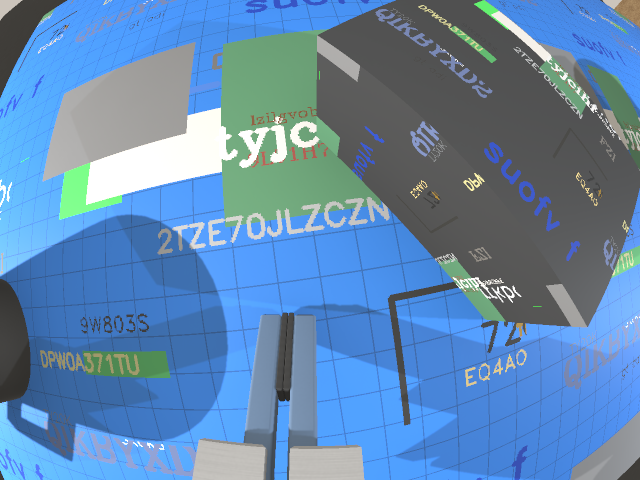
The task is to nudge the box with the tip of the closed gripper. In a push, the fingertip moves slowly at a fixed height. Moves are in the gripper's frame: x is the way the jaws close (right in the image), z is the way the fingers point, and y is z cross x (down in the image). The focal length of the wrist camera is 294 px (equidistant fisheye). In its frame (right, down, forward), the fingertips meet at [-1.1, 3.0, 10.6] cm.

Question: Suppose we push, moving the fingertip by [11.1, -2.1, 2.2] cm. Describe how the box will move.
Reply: It slides, and turns counterclockwise by about 35° (seen from above).
